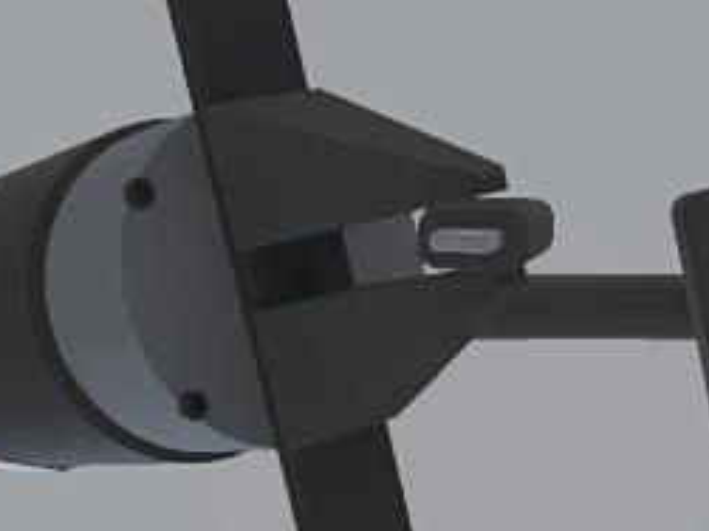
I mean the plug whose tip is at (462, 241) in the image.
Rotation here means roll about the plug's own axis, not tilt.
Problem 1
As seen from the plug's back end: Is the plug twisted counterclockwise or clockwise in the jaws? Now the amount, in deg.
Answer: Counterclockwise, 13.7°

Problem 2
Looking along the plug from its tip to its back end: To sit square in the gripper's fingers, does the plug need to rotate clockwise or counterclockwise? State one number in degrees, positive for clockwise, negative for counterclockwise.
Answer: -13.7

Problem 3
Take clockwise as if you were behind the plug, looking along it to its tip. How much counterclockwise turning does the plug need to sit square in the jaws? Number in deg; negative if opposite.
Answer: -13.7
